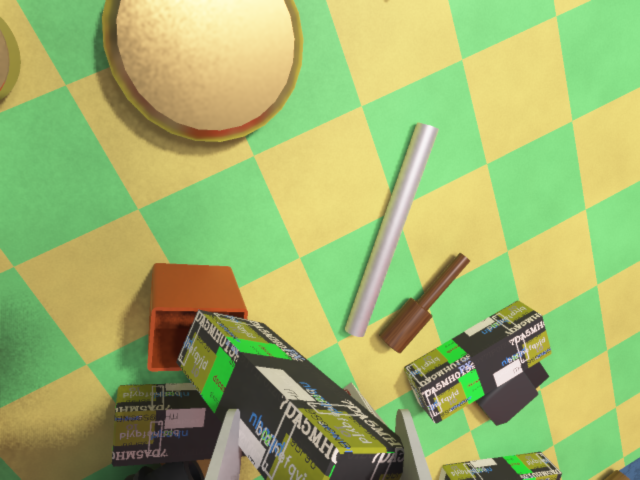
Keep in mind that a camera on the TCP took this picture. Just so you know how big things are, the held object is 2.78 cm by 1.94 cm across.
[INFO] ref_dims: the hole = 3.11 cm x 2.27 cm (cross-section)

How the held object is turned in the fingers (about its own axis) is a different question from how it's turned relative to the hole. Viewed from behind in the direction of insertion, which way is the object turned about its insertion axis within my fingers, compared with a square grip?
Clockwise

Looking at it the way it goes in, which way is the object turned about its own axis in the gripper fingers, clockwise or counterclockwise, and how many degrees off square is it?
29° clockwise

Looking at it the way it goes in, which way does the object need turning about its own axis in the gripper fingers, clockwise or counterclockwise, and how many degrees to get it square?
29° counterclockwise

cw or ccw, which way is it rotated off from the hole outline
cw

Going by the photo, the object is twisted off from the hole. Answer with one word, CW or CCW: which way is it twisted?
CW

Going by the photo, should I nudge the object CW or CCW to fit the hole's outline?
Nudge it 18° CCW.

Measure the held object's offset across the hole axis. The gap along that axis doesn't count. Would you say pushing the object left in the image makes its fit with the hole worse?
No

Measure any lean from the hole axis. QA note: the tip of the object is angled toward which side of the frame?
Left

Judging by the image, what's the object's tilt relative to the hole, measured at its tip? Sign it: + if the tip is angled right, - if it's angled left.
-18°

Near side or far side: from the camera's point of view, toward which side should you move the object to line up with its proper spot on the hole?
Far side

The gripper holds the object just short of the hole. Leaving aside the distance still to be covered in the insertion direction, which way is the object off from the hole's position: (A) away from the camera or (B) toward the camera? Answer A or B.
B

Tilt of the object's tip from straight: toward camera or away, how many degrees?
Toward, 3°

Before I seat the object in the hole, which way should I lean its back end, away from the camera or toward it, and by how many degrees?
Toward the camera, by 3 degrees.

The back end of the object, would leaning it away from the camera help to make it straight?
No
